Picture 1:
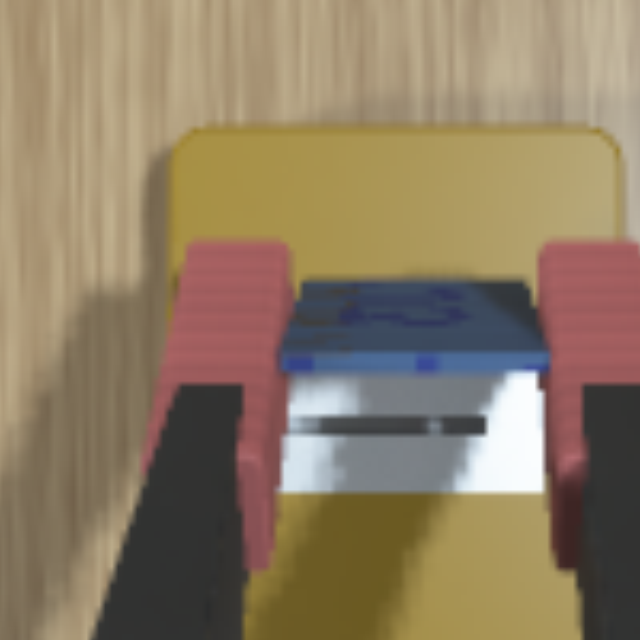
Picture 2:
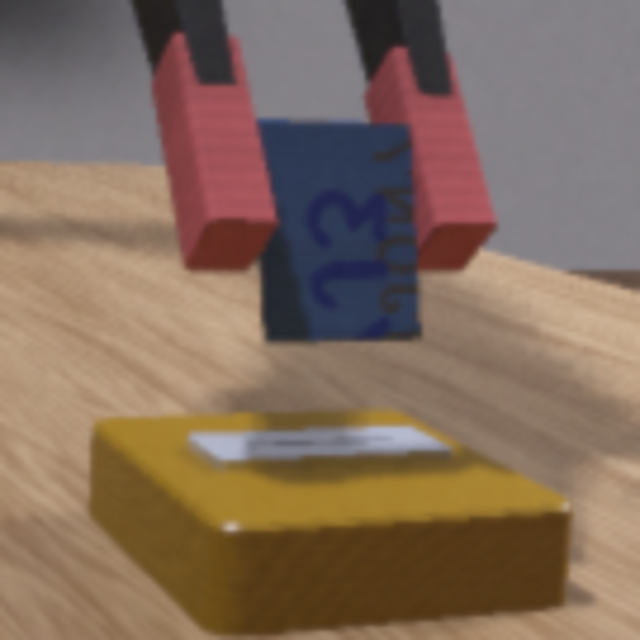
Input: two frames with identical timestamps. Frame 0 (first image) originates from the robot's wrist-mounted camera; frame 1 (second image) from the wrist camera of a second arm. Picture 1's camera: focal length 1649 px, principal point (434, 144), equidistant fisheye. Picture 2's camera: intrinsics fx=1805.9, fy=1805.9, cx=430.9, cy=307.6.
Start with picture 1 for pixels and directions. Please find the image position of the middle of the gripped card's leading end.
(415, 289)
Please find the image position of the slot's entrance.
(383, 425)
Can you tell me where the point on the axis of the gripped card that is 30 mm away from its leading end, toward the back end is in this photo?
(414, 358)
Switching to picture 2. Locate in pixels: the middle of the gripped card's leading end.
(343, 341)
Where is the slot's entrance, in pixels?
(320, 442)
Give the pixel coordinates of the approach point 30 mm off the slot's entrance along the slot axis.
(332, 249)
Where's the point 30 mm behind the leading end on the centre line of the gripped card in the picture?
(333, 135)
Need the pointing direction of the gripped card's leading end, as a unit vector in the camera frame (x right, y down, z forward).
[0.05, 1.00, -0.07]
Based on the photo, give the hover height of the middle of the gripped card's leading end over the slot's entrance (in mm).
19 mm
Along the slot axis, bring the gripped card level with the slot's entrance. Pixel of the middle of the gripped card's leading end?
(335, 467)
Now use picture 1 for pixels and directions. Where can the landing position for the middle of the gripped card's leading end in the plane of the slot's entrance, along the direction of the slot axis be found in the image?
(416, 295)
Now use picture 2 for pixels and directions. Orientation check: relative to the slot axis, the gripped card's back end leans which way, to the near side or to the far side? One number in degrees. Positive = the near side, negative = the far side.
-13
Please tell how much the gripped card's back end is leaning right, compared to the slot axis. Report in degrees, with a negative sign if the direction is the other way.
-6
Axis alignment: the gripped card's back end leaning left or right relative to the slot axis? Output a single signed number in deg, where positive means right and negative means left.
-6
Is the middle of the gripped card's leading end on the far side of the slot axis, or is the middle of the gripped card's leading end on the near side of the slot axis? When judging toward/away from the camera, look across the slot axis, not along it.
near side
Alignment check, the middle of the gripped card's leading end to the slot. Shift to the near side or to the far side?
far side
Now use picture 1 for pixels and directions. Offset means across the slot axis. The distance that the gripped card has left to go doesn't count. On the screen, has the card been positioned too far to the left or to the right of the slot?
It has been positioned too far to the right.
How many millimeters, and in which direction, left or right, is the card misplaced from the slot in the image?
4 mm, right
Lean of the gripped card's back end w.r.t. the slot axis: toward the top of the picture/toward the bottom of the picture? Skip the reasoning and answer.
down
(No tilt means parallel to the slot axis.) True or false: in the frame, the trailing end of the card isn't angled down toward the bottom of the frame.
False
